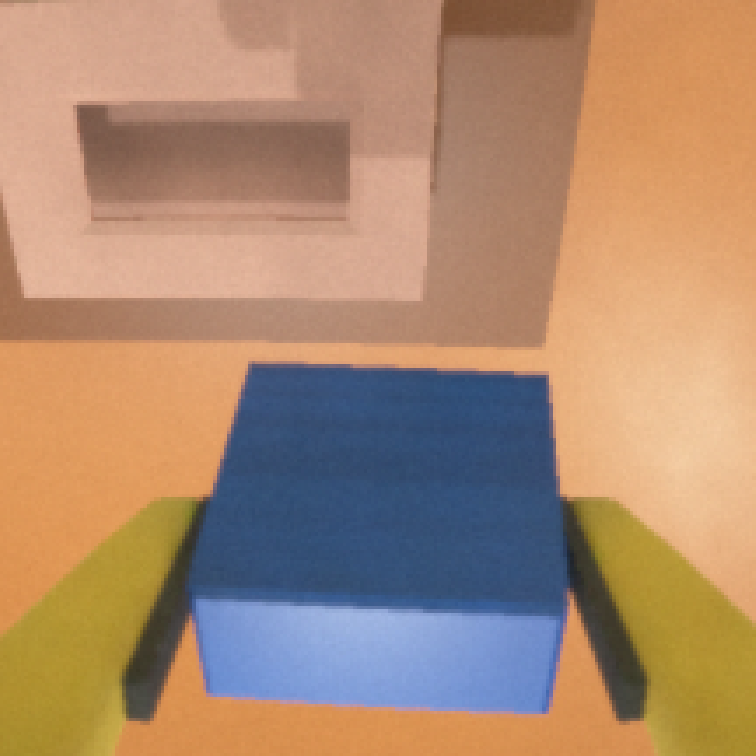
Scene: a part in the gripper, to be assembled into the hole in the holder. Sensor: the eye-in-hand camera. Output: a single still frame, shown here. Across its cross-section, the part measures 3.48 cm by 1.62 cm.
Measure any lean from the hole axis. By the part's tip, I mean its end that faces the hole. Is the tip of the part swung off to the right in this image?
Yes.
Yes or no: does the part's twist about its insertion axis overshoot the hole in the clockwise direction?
No
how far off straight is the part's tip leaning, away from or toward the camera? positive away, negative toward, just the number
+6°
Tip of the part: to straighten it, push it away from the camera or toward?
Toward
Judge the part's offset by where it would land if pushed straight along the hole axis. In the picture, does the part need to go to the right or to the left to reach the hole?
It needs to go to the left.
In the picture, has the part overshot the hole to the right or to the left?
It has overshot to the right.
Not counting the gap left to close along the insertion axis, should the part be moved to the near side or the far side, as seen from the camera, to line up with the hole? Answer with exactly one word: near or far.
near
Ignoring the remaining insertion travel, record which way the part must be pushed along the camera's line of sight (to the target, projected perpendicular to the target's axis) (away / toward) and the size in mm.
Toward, 10.0 mm
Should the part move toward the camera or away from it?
toward
